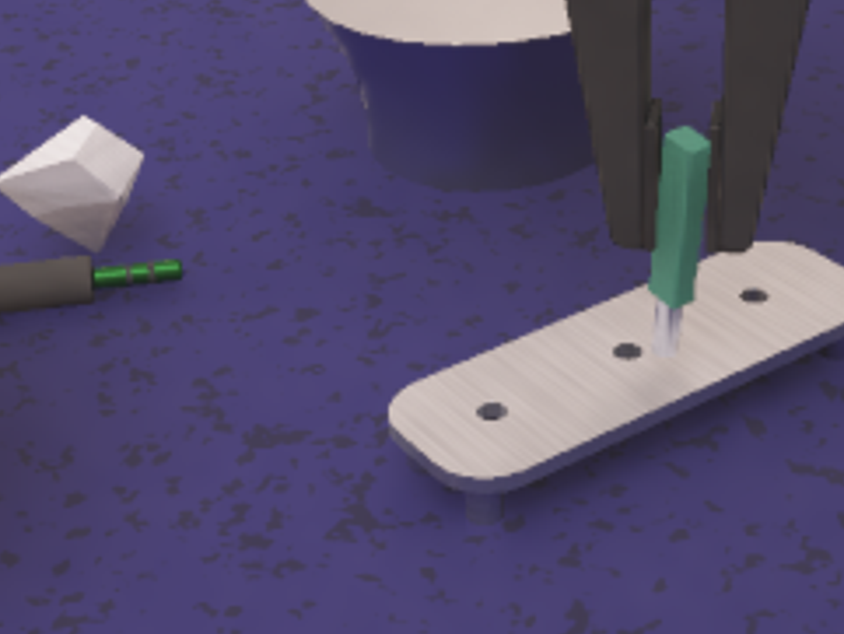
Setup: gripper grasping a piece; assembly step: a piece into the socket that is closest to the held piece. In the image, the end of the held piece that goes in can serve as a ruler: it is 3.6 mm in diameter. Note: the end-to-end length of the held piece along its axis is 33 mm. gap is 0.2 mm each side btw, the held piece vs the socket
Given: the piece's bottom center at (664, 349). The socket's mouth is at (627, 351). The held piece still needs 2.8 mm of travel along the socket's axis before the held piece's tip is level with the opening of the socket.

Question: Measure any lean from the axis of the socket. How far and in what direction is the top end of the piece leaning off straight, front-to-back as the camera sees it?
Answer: 5° toward the camera
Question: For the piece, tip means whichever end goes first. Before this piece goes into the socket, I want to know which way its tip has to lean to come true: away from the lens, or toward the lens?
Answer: Toward the lens
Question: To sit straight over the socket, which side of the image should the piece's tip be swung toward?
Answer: Right
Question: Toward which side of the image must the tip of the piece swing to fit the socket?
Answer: Right
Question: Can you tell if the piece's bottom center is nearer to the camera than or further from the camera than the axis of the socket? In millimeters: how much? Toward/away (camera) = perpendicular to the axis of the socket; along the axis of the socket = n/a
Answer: Nearer, 3.8 mm
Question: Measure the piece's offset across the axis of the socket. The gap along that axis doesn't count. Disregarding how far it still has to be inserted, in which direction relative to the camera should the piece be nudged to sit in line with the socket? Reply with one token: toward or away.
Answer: away
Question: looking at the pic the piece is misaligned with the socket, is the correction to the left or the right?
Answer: to the left
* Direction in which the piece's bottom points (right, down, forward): [0.02, 0.78, 0.63]
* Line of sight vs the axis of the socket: 56°
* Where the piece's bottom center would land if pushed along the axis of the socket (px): (664, 367)
